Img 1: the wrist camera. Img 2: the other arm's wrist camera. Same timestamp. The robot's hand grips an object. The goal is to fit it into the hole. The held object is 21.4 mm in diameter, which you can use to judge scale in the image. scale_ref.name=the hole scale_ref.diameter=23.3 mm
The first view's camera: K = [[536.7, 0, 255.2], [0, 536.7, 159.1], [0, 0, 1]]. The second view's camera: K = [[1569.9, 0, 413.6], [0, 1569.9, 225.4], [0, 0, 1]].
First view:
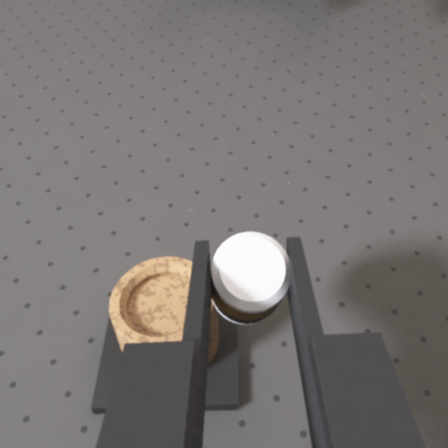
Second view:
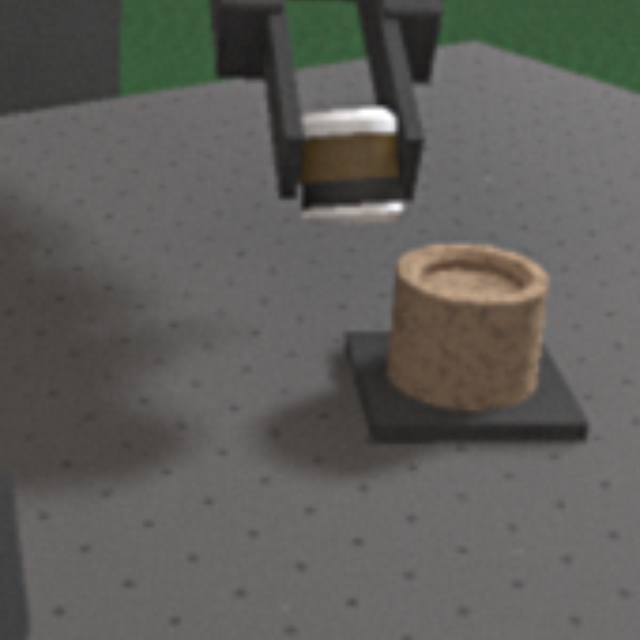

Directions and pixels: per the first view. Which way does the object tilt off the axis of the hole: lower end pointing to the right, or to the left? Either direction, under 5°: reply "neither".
neither
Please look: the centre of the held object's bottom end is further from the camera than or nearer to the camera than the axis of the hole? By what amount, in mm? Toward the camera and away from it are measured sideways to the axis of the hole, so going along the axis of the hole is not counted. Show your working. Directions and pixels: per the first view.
The first view: lower end at (245, 289), hole at (162, 298)
The second view: lower end at (352, 223), hole at (472, 271)
Let g be the gap along the axis, d the offset away from the first view's camera, and s the offset to the right in the first view
s ≈ 25.7 mm
In the first view it looks -3.8 mm out along the axis: 0.57 g + 0.82 d - 0.1 s = -3.8
In the second view it looks 7.7 mm out along the axis: 0.93 g - 0.35 d - 0.14 s = 7.7
Solving: g = 9.2 mm, d = -7.9 mm
Answer: nearer, 7.9 mm
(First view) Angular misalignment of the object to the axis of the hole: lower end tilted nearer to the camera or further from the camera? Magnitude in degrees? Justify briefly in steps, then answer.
Lower end at (245, 289)
20 mm back along its center line: (251, 272)
If it were straight, that would be at (244, 247)
The difference has a component of 21.9 px nearer to the camera
At about 2.96 px/mm, that's 21.9 / 2.96 = 7.4 mm
Its tail end leans asin(7.4 / 20) = 22° that way, so its lower end points further from the camera
Answer: further, 22°
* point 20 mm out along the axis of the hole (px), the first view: (154, 259)
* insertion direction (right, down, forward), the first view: [0.00, 0.74, 0.67]
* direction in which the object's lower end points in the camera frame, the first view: [-0.09, 0.45, 0.89]
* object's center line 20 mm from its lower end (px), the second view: (346, 131)
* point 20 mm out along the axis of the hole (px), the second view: (481, 186)
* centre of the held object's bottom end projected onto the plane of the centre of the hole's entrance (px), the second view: (349, 263)
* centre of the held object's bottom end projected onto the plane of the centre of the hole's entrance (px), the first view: (246, 306)
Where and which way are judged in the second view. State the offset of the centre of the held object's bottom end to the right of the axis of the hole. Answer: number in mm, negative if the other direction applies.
-26.9
